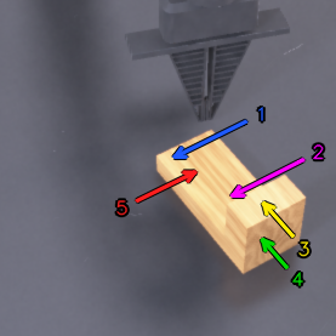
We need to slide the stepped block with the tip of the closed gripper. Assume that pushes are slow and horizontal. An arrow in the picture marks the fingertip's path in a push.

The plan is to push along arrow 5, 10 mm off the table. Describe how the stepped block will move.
It slides, and turns clockwise by about 20° (seen from above).
